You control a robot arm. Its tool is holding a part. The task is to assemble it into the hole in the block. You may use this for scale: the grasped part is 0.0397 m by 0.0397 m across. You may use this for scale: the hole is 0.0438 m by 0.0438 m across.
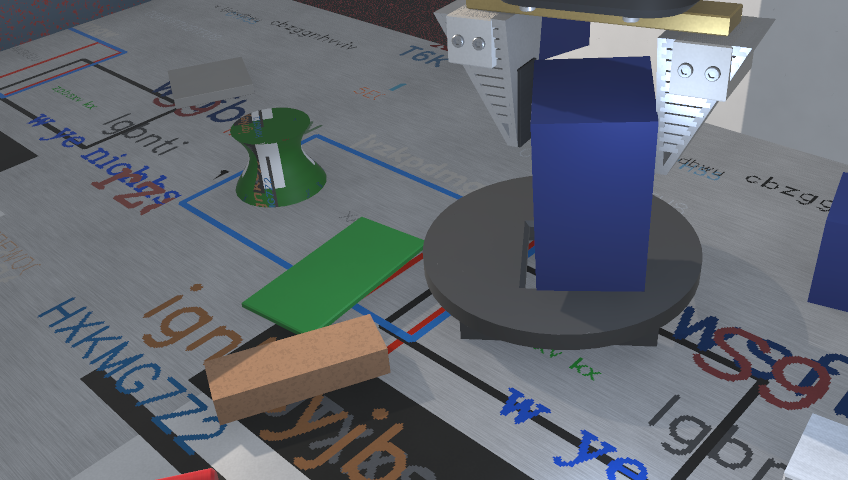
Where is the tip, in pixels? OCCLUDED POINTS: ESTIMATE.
(589, 254)

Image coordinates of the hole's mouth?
(581, 253)

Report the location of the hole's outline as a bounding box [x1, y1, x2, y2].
[524, 222, 639, 288]

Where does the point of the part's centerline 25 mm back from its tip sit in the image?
(590, 205)

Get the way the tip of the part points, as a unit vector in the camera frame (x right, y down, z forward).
[0.11, 0.74, 0.66]

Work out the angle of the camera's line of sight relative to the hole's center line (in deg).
54

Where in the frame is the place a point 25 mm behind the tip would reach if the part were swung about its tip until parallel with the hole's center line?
(591, 200)

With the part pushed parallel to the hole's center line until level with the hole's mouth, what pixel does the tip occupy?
(588, 271)

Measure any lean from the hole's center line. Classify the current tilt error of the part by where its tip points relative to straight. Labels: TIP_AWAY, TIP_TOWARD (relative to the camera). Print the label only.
TIP_AWAY

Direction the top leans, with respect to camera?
Toward the camera.

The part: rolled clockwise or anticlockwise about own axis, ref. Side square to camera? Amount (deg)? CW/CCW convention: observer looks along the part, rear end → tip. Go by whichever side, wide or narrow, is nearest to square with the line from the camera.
2° anticlockwise

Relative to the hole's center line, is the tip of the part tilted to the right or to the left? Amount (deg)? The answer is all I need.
1° right

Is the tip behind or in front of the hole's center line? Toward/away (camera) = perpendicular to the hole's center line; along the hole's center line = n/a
in front

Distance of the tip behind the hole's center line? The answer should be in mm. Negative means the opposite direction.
-12.1

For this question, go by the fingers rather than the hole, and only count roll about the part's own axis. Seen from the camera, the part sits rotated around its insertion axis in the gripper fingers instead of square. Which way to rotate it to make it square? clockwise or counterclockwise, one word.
clockwise

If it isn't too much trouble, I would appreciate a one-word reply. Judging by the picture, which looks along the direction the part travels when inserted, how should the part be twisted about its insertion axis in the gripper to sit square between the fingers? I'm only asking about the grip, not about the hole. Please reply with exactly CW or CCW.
CW

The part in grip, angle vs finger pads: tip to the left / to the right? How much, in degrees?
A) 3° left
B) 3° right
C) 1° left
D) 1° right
A
